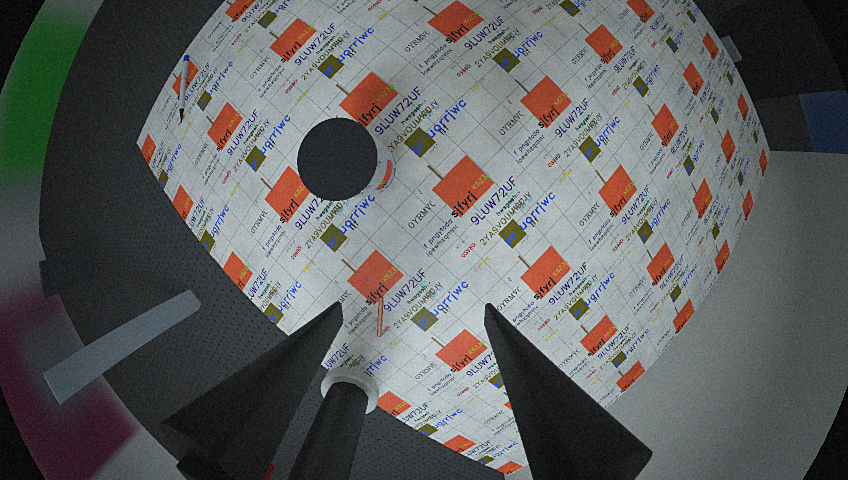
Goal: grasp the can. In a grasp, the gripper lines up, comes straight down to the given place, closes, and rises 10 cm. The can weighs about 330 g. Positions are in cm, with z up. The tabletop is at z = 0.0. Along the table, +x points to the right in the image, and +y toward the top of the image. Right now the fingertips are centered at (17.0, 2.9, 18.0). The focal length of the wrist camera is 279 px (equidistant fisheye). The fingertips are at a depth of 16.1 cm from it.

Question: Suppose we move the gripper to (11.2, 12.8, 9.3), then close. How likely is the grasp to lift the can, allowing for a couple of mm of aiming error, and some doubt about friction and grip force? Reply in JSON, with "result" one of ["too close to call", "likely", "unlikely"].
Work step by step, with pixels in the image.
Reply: Open fingertips: (305, 161) and (399, 156)
Their height above the table: 9.3 cm
Way in: clear.
The fingers overlap it by 2.9 cm from their tips.
Width at the pads: 6.6 cm
Once gripped, the pads press on it head-on.
Weight: about 330 g
Center of mass: (355, 164), 0.3 cm horizontally from the middle of where it's gripped
The pads can hold that.
Answer: {"result": "likely"}

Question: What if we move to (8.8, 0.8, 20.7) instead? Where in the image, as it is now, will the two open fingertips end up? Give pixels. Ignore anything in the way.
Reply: (222, 344) and (340, 364)

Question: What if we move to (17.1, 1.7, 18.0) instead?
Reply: (345, 329) and (483, 331)

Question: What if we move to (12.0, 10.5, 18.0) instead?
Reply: (260, 188) and (397, 181)
